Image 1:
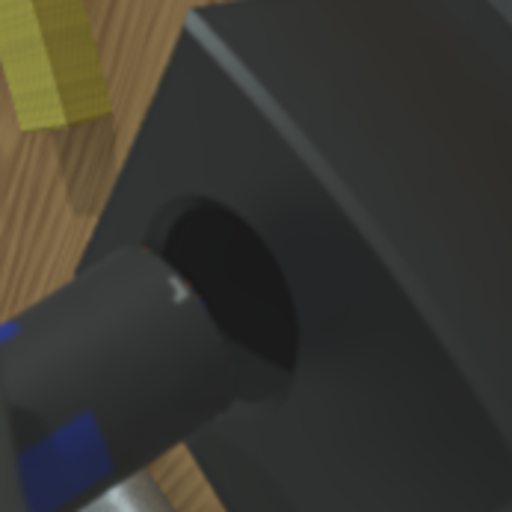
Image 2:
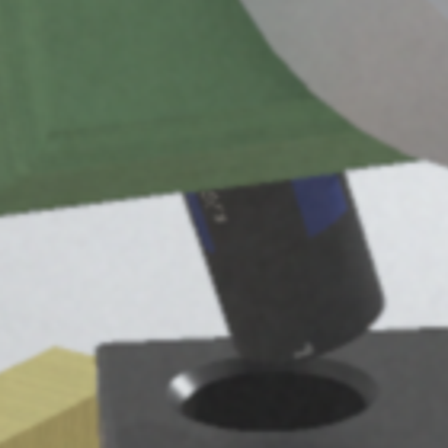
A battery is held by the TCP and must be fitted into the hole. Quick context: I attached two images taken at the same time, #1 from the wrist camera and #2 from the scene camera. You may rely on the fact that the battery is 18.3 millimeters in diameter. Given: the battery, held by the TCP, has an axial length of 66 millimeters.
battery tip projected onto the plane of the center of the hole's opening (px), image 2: (311, 397)
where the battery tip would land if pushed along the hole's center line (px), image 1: (242, 302)
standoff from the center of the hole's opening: 0.9 cm
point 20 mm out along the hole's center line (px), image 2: (268, 228)
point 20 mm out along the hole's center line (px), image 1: (60, 372)
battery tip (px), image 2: (309, 323)
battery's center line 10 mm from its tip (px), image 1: (93, 383)
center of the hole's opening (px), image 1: (214, 310)
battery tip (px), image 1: (175, 329)
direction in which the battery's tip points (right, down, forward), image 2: [0.24, 0.82, 0.51]
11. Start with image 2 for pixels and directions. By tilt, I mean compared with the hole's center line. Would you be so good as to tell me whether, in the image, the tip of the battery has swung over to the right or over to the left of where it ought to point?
It has swung 15.0° over to the right.
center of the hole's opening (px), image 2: (272, 392)
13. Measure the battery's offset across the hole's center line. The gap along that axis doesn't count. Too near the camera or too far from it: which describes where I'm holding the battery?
Too near the camera.
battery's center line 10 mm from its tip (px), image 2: (285, 247)
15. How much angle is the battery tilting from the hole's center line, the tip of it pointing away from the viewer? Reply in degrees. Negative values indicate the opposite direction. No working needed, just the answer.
6.2
